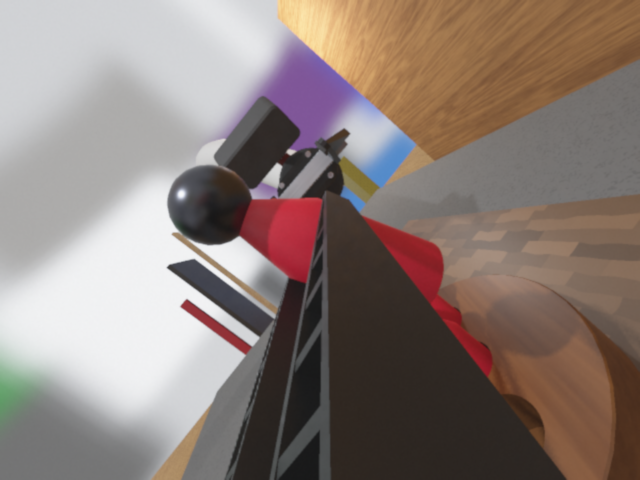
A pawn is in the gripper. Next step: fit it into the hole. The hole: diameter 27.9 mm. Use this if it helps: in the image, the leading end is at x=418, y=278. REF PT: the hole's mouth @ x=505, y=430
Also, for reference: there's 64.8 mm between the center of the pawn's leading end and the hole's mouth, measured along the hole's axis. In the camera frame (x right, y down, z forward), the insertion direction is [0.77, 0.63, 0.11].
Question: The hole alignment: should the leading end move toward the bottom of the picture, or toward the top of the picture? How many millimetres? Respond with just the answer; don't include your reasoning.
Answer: Down, 22.4 mm
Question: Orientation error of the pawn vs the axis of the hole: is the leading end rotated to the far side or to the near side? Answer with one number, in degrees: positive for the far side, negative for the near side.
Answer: 6
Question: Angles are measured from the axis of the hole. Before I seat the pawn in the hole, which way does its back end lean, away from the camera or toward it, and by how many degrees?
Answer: Toward the camera, by 6 degrees.
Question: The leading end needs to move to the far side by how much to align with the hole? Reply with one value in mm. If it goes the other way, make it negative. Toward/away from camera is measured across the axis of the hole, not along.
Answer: 2.3
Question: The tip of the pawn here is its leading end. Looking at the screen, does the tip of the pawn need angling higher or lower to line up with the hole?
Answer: Lower
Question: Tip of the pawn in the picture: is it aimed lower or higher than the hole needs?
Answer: higher
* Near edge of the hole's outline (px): x=536, y=461
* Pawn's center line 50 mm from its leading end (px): x=277, y=228
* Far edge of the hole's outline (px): x=480, y=406
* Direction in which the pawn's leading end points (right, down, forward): [0.92, 0.33, 0.21]
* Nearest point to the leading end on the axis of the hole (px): x=374, y=326
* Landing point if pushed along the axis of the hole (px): x=548, y=387
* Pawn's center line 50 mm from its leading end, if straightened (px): x=303, y=182
